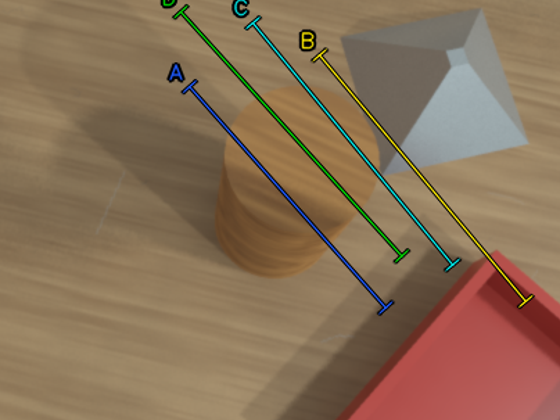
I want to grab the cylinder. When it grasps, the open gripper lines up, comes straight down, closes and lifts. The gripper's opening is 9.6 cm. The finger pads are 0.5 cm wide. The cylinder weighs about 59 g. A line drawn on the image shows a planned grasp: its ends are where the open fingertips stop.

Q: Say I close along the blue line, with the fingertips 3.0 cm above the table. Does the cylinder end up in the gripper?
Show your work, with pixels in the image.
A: Open fingertips: [189, 86] and [385, 307]
Way in: clear.
The fingers overlap it by 3.9 cm from their tips.
Width at the pads: 4.1 cm
Once gripped, the pads press on it head-on.
Weight: about 59 g
Center of mass: [285, 193], 0.1 cm horizontally from the middle of where it's gripped
The pads can hold that.
Answer: Yes
